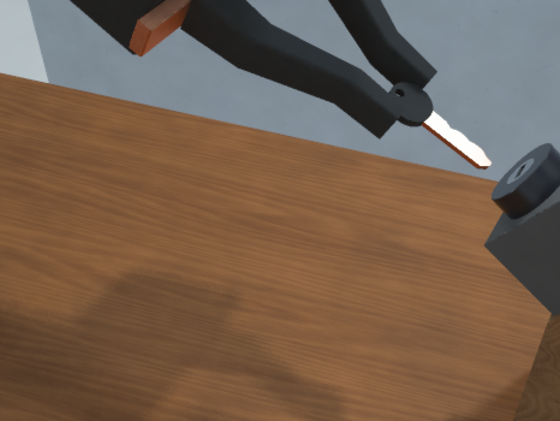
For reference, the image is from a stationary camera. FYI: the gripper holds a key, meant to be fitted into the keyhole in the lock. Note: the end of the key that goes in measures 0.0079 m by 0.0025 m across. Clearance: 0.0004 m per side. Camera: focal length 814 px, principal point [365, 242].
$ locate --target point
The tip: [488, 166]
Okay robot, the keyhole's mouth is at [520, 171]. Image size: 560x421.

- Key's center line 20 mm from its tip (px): [449, 135]
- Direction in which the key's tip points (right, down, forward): [0.79, 0.61, 0.03]
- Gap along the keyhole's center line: 9 mm
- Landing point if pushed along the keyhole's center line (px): [503, 180]
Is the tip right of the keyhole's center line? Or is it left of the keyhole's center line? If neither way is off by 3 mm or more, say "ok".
Left
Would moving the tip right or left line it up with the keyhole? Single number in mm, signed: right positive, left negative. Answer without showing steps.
8
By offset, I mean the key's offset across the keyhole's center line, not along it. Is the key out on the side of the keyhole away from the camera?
Yes
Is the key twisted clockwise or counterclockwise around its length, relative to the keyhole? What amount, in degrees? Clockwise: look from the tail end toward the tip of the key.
Can't tell exactly from this view: somewhere between 12.0° clockwise and 17.0° counterclockwise. I'd look again from closer, or from another side.
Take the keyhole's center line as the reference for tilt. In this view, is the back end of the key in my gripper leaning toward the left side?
Yes
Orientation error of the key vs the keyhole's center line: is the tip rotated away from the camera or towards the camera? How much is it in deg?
6.5° towards
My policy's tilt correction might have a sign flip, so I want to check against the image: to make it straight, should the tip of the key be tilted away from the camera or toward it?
The tip should be tilted away from the camera.
